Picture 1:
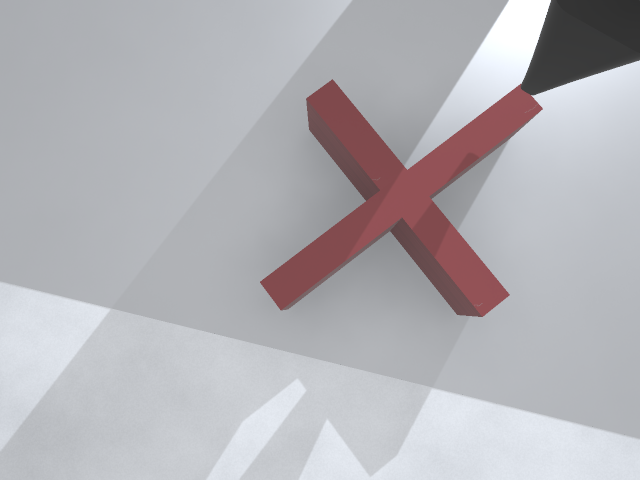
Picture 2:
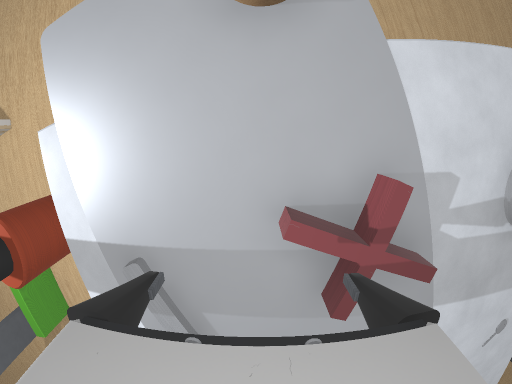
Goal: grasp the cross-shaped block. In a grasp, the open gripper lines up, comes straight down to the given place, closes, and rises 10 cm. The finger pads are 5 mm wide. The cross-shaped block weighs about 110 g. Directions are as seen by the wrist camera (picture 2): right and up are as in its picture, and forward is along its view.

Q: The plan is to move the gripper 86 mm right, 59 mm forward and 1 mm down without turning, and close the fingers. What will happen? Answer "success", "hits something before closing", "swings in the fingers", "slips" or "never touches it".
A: success

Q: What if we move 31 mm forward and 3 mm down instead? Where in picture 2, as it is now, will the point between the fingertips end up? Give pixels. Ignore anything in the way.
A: [253, 268]

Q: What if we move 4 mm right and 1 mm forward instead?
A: [261, 279]

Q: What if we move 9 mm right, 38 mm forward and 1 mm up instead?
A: [268, 258]

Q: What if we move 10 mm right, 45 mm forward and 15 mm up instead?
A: [270, 234]

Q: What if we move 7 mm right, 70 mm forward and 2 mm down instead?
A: [263, 251]

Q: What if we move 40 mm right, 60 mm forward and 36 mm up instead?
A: [311, 200]

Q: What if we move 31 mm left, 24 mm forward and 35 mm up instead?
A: [199, 205]

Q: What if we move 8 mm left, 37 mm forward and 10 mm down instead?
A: [241, 275]
